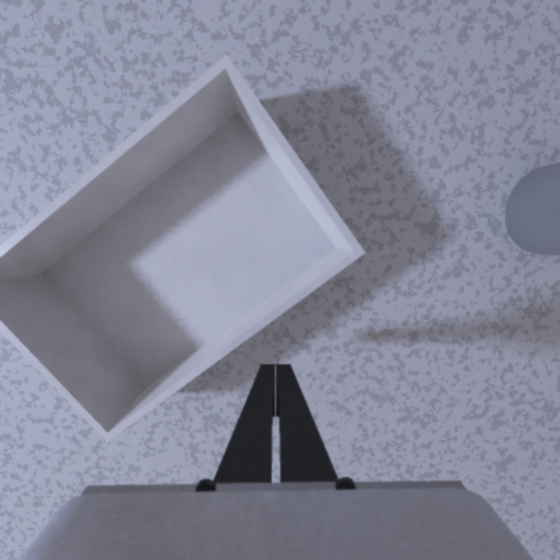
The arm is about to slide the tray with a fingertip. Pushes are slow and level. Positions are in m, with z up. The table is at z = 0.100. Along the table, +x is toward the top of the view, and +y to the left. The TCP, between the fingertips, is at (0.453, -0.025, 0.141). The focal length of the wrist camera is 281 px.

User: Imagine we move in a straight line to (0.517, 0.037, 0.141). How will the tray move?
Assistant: It slides along with almost no turn.

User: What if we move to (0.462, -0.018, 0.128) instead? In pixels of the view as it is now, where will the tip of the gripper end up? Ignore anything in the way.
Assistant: (263, 344)

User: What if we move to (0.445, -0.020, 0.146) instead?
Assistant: (266, 388)

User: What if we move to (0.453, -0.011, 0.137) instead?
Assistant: (251, 367)
